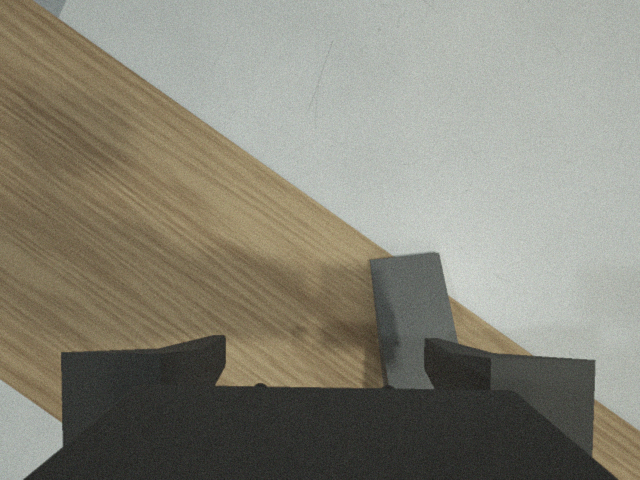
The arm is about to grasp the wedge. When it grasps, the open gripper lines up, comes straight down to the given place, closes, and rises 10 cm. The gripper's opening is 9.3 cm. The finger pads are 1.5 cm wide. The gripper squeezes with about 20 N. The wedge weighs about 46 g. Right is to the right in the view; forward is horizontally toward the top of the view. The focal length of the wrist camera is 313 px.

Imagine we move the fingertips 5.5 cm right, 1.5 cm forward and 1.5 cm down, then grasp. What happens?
The fingers miss it, and close on air.

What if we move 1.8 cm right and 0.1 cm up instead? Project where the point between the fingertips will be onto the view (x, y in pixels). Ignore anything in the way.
[362, 352]
